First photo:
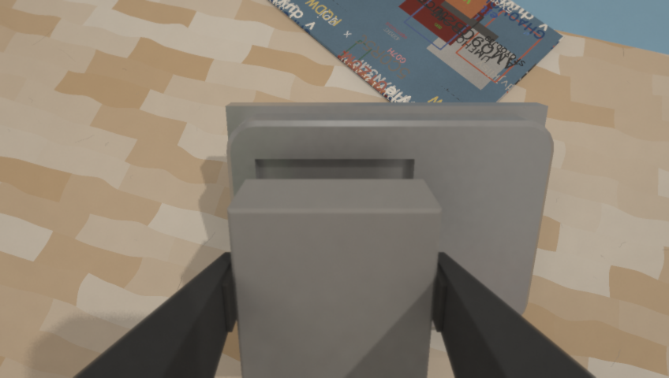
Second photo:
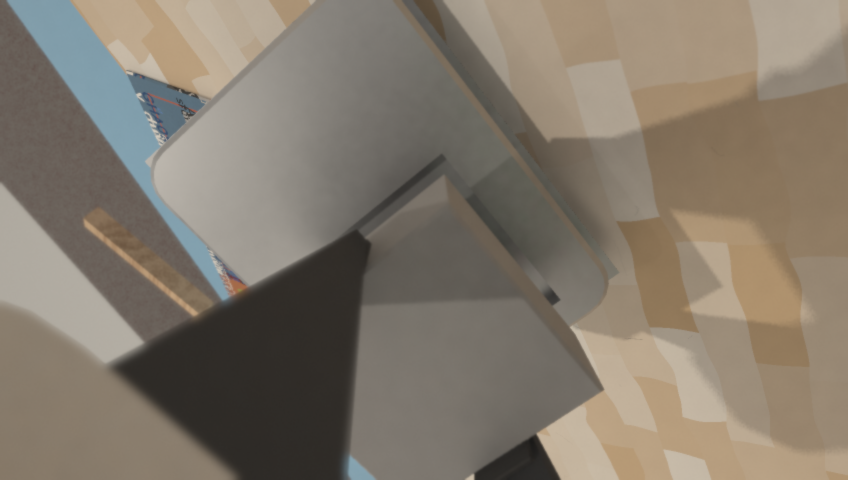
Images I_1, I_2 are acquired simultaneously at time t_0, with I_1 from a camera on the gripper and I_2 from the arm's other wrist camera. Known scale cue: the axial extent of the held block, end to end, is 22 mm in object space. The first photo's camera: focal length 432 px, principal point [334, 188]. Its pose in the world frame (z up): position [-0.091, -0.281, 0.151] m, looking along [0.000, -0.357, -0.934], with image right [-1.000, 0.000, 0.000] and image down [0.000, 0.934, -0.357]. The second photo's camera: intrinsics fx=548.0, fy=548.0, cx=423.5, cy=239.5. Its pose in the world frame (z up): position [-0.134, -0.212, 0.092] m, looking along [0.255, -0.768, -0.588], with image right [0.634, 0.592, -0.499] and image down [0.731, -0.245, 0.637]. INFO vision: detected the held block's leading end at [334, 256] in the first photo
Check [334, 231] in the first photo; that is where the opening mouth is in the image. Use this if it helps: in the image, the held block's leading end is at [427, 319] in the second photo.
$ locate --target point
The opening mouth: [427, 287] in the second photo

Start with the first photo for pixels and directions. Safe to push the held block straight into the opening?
Yes. It's lined up and straight, so guide it straight in.
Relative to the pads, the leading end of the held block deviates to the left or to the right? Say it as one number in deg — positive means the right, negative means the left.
0
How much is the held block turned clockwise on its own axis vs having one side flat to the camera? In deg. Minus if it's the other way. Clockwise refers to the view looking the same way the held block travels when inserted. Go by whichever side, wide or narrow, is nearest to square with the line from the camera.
0
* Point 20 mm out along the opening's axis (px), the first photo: [334, 263]
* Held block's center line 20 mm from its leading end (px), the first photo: [334, 297]
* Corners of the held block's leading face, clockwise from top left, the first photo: [249, 180], [419, 180], [410, 324], [259, 324]
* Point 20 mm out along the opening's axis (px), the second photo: [427, 327]
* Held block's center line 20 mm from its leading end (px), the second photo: [428, 370]
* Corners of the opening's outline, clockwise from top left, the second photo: [290, 275], [441, 153], [560, 300], [414, 402]
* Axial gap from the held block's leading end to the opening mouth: 16.3 mm
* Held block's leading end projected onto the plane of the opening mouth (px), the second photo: [427, 288]
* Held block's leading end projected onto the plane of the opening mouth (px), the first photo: [334, 231]
